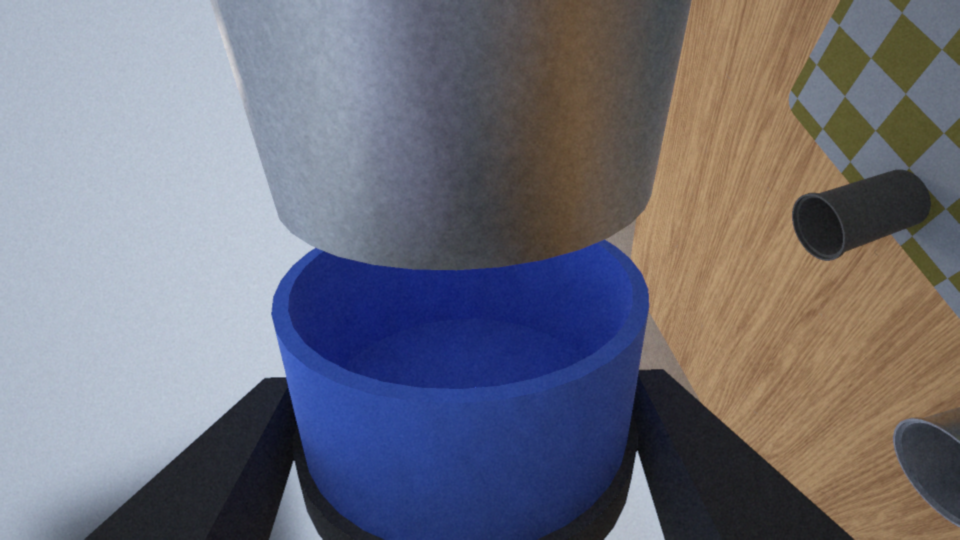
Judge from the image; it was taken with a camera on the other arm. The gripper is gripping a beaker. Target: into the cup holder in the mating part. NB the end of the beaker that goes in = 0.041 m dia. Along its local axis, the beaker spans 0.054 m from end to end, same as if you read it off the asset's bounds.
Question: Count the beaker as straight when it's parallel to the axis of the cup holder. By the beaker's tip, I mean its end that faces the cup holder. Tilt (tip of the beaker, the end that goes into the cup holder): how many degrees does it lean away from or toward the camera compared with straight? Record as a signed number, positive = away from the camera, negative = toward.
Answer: 2.9°
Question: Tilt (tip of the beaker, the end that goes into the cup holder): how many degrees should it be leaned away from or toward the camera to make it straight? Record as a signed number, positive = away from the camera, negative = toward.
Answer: -2.9°
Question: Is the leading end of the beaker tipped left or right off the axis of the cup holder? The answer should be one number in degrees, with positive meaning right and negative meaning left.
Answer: 1.2
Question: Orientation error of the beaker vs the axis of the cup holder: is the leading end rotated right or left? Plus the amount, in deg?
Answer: right, 1.2°
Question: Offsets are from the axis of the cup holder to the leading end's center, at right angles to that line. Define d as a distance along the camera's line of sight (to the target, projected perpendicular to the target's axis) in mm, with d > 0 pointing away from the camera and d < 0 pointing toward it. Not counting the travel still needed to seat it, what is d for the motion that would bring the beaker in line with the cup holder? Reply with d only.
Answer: 3.4
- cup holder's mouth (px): [461, 276]
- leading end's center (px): [463, 175]
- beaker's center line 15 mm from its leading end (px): [456, 31]
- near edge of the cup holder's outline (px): [464, 388]
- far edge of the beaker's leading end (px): [461, 123]
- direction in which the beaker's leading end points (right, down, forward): [0.03, 0.85, 0.52]
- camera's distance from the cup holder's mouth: 7.0 cm
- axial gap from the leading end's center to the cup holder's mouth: 15.1 mm
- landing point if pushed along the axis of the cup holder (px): [467, 289]
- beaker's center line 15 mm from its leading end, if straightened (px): [459, 30]
